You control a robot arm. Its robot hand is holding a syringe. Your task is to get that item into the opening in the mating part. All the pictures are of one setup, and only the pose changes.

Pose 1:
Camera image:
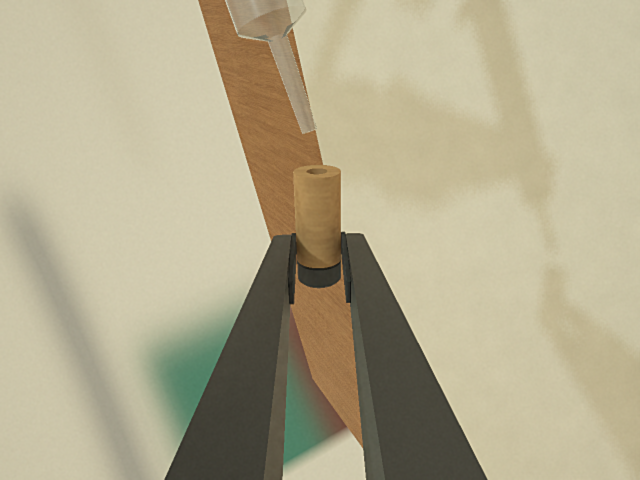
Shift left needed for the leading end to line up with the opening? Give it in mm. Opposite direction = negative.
-1
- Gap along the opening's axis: 8 mm

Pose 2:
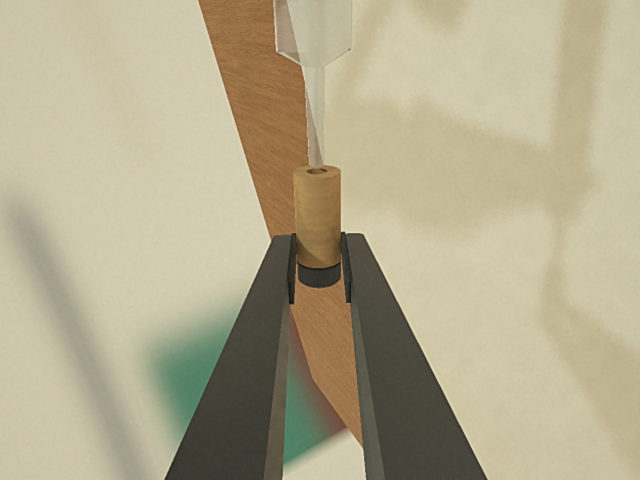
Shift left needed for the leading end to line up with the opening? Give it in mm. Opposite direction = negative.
0
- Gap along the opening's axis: 1 mm

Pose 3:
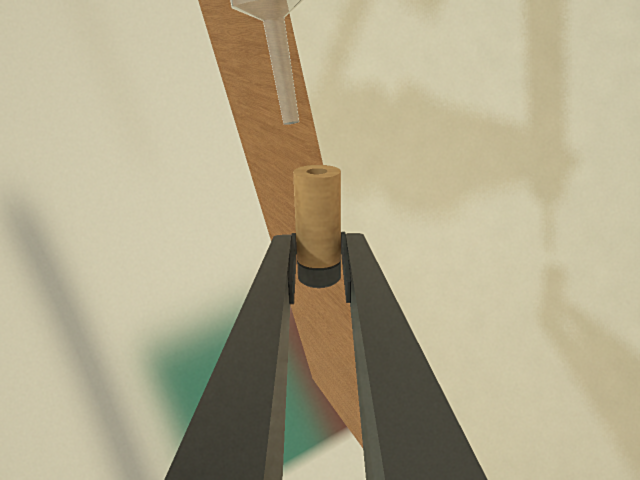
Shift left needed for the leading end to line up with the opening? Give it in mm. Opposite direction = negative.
-5
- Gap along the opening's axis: 10 mm

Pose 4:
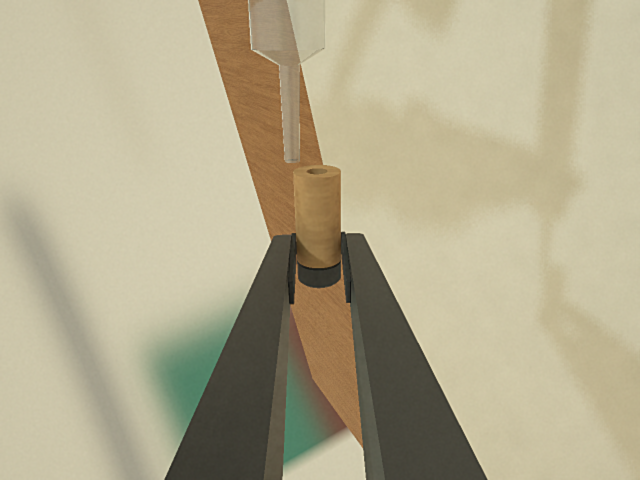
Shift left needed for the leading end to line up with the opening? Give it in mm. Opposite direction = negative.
-5
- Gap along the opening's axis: 2 mm
